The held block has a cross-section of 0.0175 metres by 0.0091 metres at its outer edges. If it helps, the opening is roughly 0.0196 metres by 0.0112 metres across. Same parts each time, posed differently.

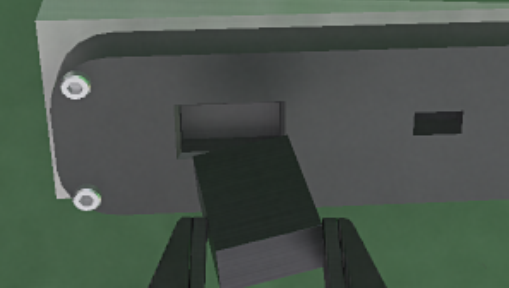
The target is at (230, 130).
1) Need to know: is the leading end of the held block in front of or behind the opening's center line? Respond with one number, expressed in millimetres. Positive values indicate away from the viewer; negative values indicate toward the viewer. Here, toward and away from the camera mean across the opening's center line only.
-2.2
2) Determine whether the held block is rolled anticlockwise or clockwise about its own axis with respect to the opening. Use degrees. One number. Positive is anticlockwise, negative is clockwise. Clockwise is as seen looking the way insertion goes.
4
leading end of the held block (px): (242, 164)
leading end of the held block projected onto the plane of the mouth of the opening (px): (242, 121)

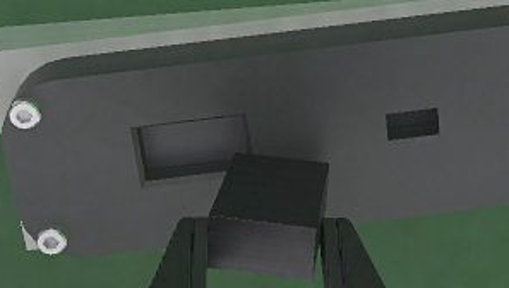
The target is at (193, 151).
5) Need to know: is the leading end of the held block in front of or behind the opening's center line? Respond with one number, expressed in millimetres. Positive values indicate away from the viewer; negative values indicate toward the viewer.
4.0
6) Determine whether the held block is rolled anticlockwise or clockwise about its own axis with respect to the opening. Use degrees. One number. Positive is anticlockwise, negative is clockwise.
-10
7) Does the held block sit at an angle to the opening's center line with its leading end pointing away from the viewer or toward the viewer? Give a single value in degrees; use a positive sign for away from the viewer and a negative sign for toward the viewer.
7
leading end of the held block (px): (280, 180)
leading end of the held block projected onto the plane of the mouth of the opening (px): (280, 171)

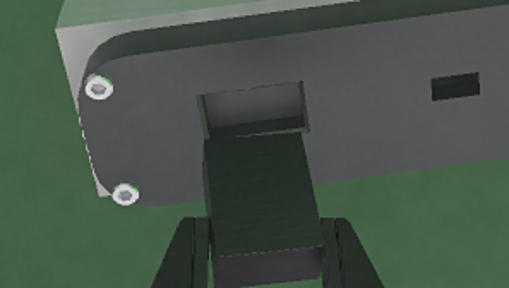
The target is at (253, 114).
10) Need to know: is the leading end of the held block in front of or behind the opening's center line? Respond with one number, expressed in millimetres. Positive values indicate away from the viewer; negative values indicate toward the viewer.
-5.8
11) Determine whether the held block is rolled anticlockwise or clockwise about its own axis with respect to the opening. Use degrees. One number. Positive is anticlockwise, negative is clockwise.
-11
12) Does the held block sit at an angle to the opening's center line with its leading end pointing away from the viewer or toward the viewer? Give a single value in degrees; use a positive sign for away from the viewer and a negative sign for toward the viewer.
-12
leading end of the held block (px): (251, 152)
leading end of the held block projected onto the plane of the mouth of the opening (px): (250, 90)

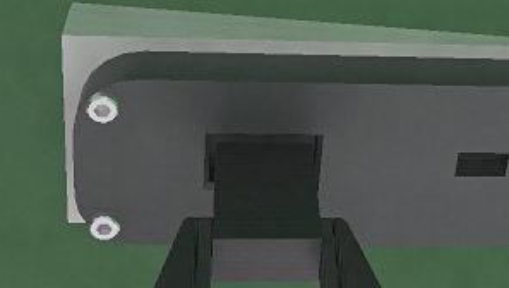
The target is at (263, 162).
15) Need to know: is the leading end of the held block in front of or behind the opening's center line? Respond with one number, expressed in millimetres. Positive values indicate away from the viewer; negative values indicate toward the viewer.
0.0
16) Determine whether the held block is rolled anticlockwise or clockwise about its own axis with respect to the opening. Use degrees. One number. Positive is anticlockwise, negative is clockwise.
0
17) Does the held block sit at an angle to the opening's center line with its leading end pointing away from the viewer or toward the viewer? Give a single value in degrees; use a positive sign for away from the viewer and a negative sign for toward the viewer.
0
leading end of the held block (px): (263, 162)
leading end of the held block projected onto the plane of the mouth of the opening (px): (263, 162)

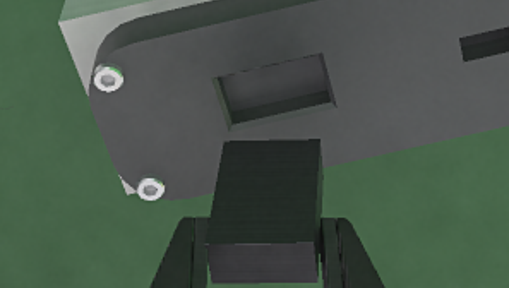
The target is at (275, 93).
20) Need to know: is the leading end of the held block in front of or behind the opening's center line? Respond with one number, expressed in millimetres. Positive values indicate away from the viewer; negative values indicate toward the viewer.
6.9
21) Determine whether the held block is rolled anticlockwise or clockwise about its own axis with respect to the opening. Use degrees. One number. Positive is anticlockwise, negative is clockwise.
-9
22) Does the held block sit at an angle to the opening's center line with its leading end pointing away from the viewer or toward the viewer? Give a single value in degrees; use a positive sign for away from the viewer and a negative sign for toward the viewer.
-4
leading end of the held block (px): (274, 158)
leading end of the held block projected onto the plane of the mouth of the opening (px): (272, 123)
